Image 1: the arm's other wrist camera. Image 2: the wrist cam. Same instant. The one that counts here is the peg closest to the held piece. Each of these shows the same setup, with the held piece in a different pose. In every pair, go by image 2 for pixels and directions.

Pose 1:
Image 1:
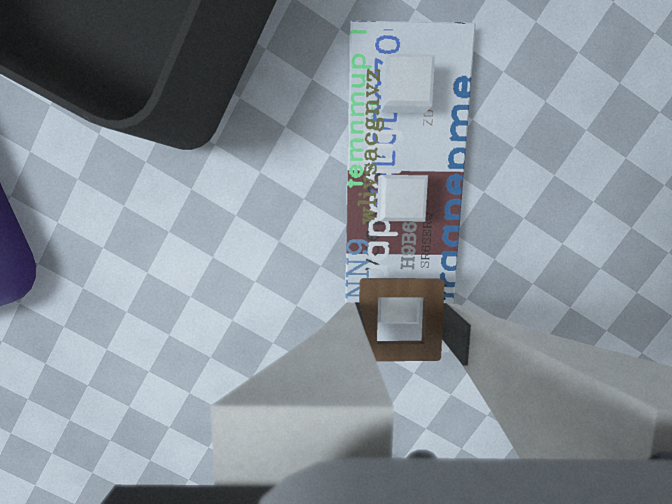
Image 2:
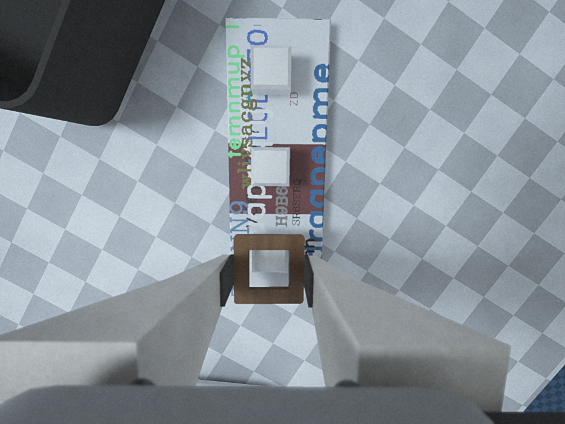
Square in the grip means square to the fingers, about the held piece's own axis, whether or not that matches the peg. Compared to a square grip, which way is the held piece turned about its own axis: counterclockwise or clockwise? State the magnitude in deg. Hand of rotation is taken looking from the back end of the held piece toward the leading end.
Counterclockwise, 0.1°
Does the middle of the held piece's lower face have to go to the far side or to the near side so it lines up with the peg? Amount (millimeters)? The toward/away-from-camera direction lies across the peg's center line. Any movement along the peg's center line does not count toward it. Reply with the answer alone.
Near side, 5.5 mm

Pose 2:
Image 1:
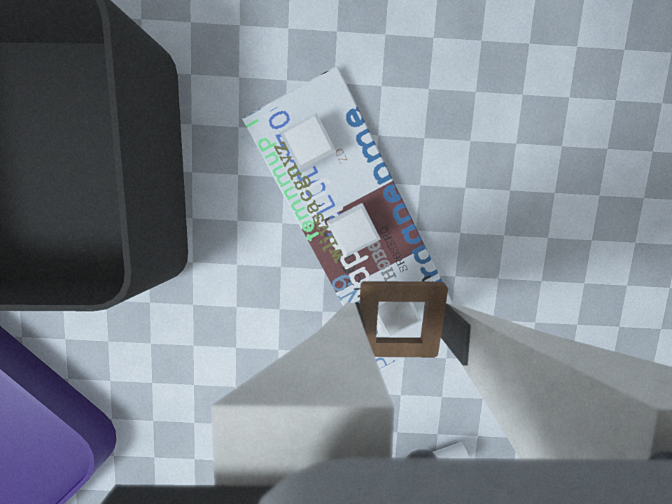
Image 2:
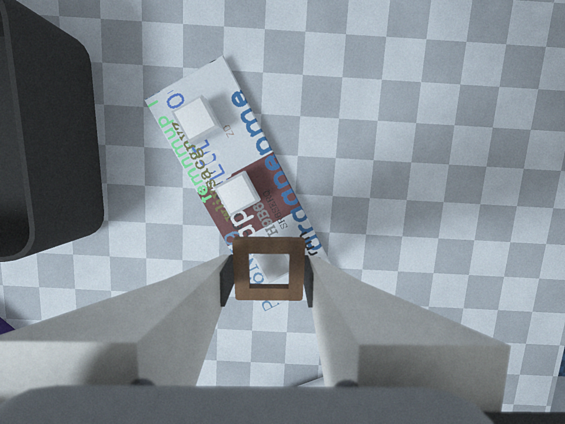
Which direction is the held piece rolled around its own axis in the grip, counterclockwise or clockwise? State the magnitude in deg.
0.0°
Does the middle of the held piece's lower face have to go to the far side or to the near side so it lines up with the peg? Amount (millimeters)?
Far side, 4.4 mm
